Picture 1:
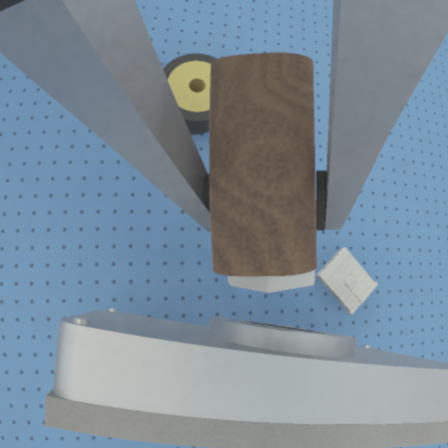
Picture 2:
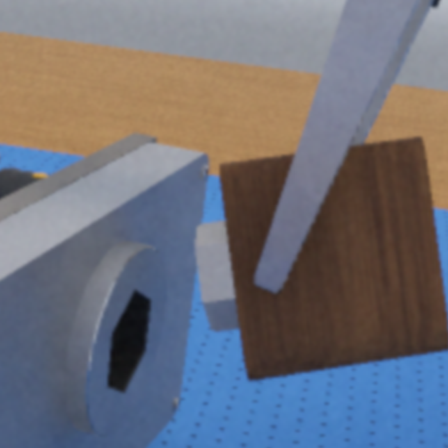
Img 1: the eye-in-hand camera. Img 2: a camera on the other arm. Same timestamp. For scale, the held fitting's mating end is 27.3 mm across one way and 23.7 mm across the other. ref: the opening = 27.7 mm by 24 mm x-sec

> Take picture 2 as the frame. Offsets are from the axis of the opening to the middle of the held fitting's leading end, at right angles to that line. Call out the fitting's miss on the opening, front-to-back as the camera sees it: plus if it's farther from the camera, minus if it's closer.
+4 mm
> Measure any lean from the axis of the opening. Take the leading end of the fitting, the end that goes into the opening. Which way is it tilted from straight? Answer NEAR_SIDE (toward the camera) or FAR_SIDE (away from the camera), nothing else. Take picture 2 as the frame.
NEAR_SIDE
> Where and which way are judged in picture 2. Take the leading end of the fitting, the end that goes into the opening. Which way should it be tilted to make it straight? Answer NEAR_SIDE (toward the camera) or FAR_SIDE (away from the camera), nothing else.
FAR_SIDE
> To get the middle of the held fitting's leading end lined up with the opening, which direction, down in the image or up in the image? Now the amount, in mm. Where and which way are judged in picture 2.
20 mm down
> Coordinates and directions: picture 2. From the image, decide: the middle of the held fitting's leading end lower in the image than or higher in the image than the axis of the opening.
higher
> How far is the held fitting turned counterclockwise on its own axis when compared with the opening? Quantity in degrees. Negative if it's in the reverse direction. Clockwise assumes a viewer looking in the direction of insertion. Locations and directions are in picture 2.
-23
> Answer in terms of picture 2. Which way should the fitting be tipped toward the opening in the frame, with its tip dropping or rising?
rising
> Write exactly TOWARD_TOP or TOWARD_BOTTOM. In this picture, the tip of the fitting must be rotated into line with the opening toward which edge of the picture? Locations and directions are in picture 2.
TOWARD_TOP
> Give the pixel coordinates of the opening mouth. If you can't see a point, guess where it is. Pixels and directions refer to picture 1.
(283, 327)
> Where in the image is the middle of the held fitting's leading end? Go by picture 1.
(273, 279)
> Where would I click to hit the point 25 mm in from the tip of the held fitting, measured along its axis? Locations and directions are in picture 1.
(271, 191)
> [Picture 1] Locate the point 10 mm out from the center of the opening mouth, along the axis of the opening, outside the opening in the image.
(288, 297)
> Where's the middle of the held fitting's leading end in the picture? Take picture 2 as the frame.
(203, 278)
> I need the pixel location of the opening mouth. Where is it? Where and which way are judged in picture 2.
(129, 342)
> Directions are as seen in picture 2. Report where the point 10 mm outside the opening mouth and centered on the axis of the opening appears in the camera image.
(166, 352)
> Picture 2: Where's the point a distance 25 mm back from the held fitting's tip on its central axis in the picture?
(304, 263)
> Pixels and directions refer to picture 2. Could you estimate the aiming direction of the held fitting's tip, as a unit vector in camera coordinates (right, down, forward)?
[-0.98, 0.13, 0.18]
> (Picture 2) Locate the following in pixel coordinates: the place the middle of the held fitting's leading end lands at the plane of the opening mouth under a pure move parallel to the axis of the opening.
(153, 266)
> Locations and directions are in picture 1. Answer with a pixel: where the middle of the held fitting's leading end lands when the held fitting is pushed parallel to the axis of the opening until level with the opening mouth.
(266, 326)
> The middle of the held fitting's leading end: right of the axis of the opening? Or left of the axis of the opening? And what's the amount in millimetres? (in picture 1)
5 mm left
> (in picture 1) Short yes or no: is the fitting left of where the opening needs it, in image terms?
Yes
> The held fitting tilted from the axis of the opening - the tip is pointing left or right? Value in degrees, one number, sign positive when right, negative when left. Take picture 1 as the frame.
10
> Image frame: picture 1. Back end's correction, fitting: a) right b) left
a
